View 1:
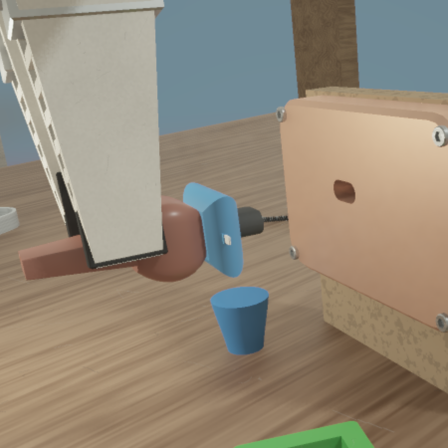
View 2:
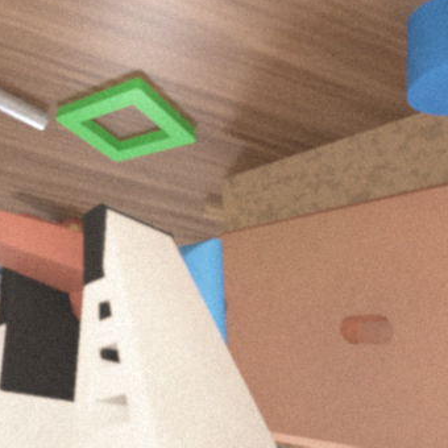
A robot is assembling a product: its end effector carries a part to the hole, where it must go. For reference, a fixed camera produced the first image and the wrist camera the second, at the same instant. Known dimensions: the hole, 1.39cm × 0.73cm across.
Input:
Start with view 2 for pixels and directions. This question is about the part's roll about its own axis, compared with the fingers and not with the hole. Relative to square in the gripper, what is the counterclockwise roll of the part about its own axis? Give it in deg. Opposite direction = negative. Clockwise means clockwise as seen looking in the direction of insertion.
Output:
-11
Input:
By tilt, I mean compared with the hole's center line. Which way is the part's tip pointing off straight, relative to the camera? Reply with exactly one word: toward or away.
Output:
away
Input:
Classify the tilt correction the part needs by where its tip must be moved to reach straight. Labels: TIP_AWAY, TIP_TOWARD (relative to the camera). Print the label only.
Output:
TIP_TOWARD
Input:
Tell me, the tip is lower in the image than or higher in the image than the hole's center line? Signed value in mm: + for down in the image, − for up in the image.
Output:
7.8
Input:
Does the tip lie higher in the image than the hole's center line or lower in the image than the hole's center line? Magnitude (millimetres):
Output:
lower, 7.8 mm
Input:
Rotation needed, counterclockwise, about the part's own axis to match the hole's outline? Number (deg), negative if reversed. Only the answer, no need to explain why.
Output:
-2
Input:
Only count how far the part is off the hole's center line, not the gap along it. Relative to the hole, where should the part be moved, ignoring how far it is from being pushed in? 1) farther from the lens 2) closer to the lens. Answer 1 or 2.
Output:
2
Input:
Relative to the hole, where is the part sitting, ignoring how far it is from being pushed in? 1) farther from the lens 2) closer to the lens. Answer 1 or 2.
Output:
1
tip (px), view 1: (255, 219)
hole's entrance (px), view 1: (344, 191)
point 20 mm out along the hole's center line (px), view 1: (292, 202)
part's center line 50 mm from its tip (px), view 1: (81, 253)
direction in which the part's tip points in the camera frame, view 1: [0.90, -0.22, 0.37]
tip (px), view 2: (205, 307)
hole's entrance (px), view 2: (365, 329)
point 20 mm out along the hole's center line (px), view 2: (322, 313)
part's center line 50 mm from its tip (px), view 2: (45, 252)
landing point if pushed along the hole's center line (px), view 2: (304, 339)
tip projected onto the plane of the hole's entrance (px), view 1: (374, 193)
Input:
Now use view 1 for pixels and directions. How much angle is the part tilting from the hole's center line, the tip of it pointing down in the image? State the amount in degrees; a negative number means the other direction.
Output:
1
